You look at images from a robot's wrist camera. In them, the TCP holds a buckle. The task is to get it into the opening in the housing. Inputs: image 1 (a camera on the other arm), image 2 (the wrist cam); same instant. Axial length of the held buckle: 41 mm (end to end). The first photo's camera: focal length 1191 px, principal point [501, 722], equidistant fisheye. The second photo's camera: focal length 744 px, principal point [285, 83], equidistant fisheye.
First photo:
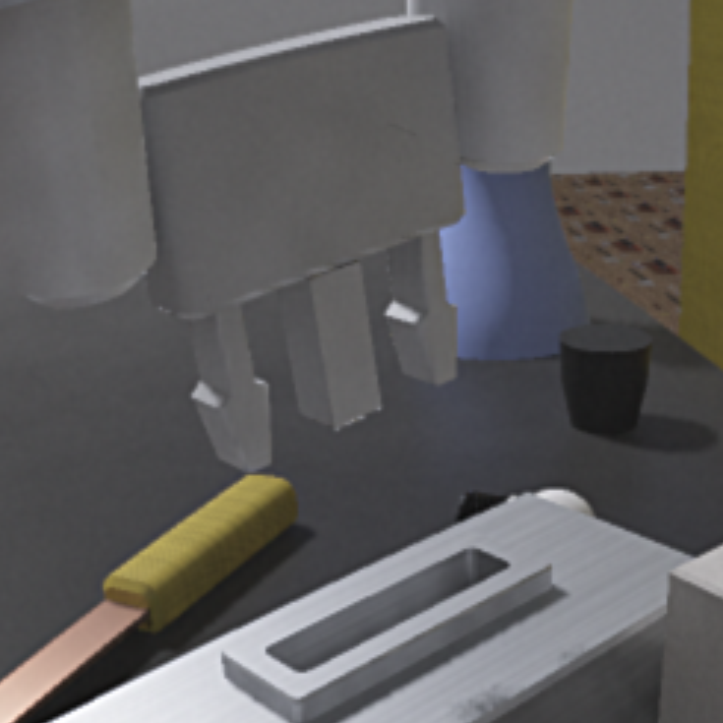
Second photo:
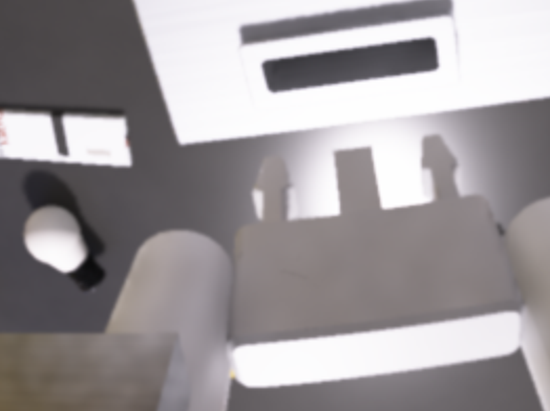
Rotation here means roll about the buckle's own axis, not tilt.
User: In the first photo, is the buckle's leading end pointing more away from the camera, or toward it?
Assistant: away
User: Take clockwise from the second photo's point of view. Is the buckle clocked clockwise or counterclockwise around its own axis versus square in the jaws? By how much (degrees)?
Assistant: counterclockwise, 3°
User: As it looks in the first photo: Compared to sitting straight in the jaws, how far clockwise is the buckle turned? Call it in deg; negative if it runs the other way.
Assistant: -3
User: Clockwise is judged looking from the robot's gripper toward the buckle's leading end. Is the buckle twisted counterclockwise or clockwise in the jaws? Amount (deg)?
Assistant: counterclockwise, 3°
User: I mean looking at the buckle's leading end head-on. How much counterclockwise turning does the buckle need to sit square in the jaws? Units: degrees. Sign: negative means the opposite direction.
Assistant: 3
